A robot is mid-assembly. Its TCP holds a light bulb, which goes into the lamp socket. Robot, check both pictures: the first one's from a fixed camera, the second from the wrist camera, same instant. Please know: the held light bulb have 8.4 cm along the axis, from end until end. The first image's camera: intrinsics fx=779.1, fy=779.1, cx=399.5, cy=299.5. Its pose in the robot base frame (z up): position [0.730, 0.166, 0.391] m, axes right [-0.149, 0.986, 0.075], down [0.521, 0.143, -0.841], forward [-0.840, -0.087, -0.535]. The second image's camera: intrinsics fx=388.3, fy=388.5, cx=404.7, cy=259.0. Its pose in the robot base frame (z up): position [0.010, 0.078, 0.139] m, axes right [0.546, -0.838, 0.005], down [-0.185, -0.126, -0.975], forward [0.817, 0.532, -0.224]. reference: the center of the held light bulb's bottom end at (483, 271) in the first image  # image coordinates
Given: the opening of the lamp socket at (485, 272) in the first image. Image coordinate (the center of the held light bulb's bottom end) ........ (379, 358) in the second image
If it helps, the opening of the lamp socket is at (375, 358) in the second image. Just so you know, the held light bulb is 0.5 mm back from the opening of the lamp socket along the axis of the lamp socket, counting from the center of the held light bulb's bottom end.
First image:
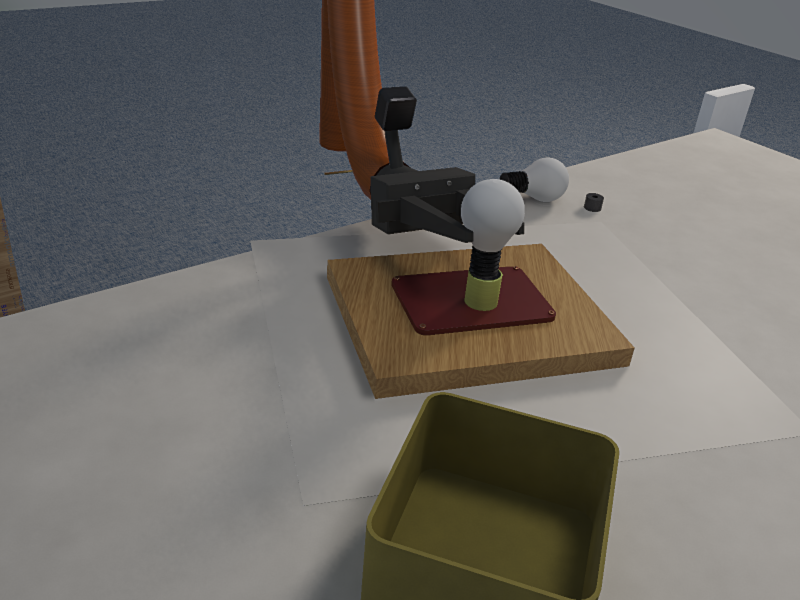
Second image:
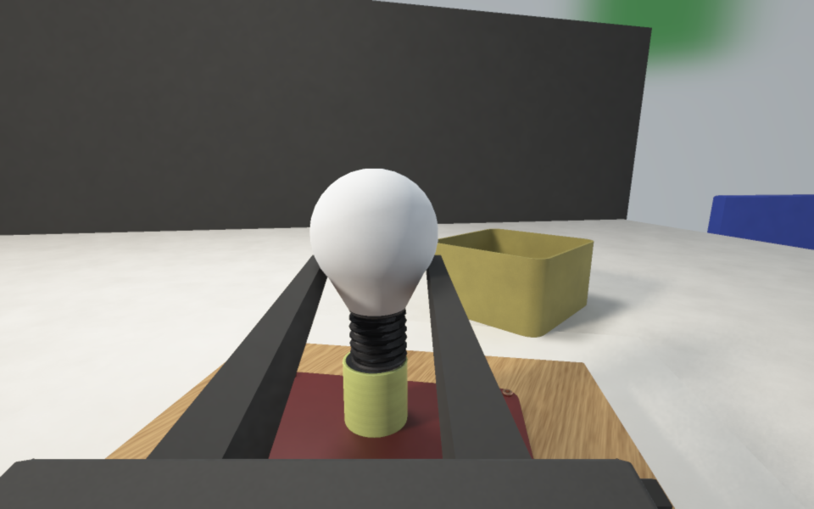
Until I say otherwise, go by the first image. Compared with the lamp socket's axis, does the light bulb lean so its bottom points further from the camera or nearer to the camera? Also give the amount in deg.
Nearer, 2°
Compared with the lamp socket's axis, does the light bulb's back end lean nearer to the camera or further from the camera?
Further
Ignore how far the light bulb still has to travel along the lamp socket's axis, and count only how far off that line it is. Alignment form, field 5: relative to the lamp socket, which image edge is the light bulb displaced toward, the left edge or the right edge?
Left edge
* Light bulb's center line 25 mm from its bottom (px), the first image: (487, 246)
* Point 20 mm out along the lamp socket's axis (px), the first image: (488, 252)
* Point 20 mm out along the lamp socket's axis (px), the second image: (374, 317)
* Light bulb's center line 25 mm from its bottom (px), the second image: (377, 306)
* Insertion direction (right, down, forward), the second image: [0.00, 0.97, 0.22]
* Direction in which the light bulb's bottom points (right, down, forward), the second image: [0.01, 0.97, 0.25]
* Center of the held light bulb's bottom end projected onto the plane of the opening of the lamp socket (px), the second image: (379, 359)
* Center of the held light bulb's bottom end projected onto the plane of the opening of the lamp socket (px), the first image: (483, 272)
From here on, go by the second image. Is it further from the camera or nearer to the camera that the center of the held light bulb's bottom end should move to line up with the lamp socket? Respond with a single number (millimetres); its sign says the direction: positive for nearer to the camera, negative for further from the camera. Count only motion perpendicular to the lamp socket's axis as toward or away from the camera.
-1.0
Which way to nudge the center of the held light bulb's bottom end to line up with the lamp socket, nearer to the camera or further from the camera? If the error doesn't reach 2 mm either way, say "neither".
neither
